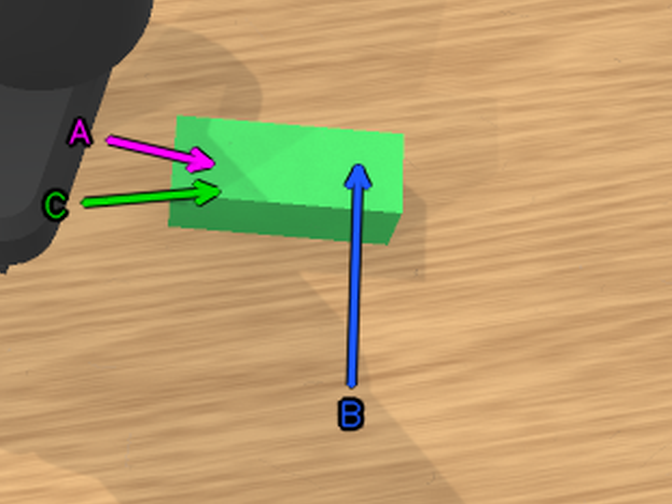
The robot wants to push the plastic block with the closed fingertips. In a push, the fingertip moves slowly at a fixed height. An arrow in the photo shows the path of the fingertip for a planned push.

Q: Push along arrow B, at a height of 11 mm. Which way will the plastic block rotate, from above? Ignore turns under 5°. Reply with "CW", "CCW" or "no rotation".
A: CCW
